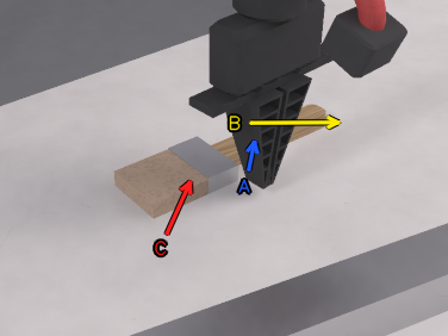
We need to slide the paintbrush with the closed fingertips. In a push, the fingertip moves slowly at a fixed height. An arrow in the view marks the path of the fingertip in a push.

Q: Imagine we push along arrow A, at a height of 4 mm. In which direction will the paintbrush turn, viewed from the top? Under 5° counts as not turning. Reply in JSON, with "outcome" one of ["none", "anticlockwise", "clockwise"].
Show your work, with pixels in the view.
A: The push goes from [248, 169] to [254, 142].
In the view, it goes mostly up.
The center of mass is at [214, 159].
The push's line passes right of the center of mass.
Pushing up, right of the center of mass, turns it counterclockwise.
Answer: {"outcome": "anticlockwise"}
